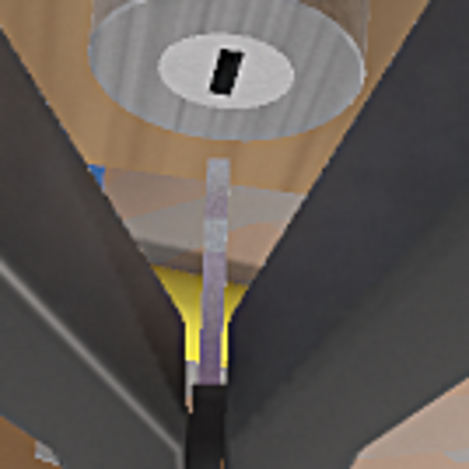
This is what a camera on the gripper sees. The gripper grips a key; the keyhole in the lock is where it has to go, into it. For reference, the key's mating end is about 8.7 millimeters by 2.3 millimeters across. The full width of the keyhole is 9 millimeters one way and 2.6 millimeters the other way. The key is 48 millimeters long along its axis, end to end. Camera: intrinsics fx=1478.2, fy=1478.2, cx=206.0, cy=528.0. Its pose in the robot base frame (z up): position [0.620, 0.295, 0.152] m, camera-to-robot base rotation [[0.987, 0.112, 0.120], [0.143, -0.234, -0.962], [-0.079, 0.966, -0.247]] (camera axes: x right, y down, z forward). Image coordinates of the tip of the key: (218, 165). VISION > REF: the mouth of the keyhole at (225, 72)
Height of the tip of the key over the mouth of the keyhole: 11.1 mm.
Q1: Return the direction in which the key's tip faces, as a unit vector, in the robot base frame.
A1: [-0.04, -0.03, -1.00]
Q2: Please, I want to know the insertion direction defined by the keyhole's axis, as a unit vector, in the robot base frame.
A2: [0.00, 0.00, -1.00]
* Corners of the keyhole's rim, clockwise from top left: (220, 48), (244, 51), (231, 95), (208, 92)
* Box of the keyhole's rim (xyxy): [208, 48, 244, 95]
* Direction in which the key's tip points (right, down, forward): [0.04, -0.96, 0.27]
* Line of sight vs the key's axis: 60°
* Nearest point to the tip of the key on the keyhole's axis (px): (218, 165)
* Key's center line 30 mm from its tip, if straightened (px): (195, 432)
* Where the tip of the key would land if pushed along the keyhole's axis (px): (226, 72)
